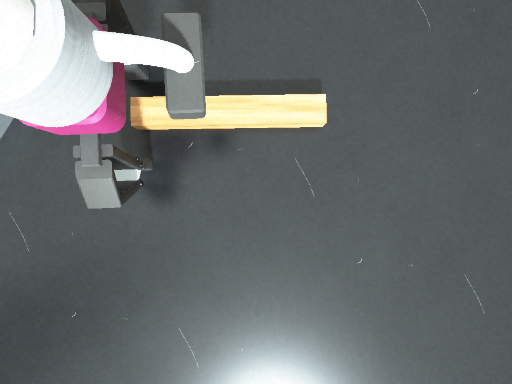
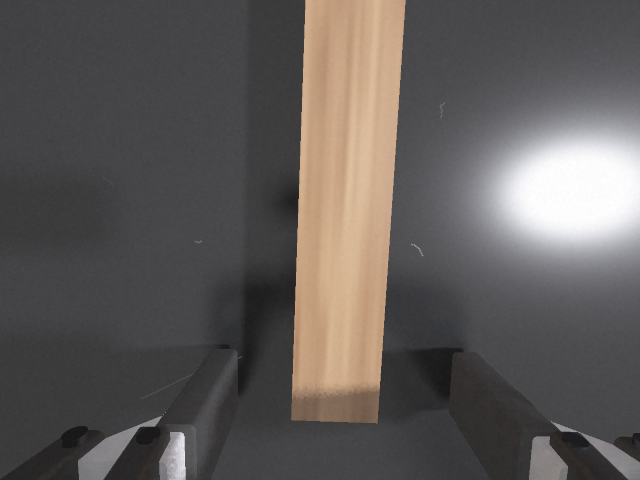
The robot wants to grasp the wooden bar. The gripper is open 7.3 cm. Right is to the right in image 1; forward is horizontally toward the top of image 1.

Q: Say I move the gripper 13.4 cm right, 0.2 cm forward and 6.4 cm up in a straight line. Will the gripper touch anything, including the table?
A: No.
